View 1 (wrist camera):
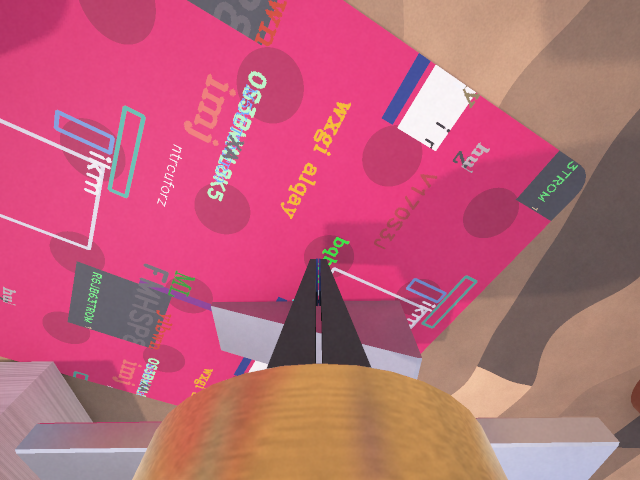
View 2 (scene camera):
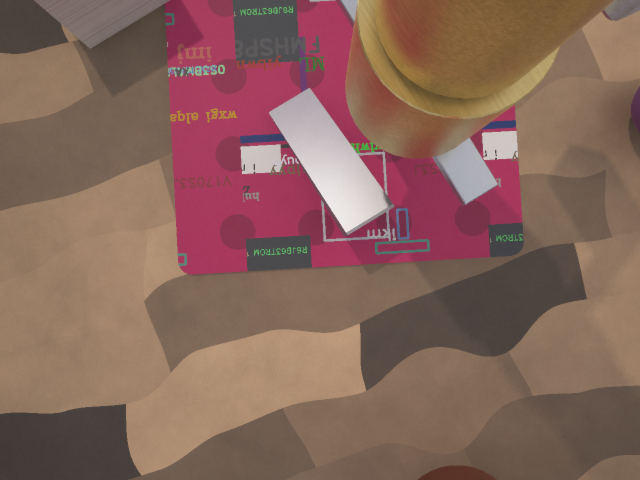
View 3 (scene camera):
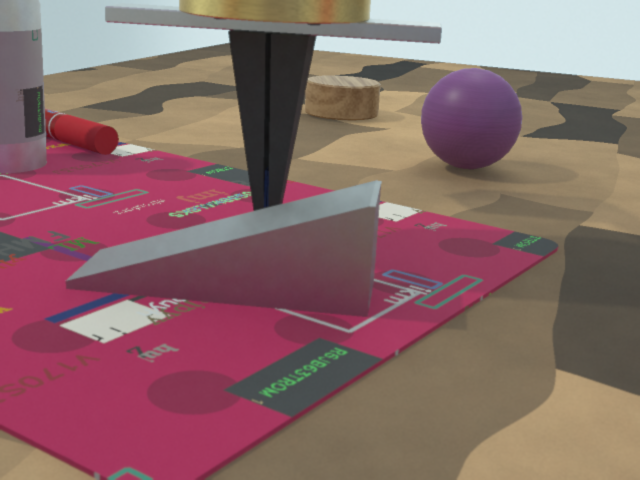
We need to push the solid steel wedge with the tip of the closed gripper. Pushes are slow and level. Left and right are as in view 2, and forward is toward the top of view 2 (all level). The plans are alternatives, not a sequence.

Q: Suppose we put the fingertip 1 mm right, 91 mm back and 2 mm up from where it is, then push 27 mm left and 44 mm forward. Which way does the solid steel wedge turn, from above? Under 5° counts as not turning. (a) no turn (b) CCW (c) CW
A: a

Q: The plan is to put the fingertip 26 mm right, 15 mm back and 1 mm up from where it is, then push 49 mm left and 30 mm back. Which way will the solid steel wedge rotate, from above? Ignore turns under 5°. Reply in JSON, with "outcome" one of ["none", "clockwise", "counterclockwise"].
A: {"outcome": "clockwise"}

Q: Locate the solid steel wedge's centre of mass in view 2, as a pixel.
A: (338, 177)

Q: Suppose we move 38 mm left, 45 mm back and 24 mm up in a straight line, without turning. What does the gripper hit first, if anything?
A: The solid steel wedge

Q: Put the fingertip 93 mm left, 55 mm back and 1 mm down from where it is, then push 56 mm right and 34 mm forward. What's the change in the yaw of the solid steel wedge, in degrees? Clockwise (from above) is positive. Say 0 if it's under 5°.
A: 18

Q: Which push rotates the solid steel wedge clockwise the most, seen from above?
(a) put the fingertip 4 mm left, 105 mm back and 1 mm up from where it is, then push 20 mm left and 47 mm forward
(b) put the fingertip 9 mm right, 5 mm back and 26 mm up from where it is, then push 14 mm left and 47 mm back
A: (b)
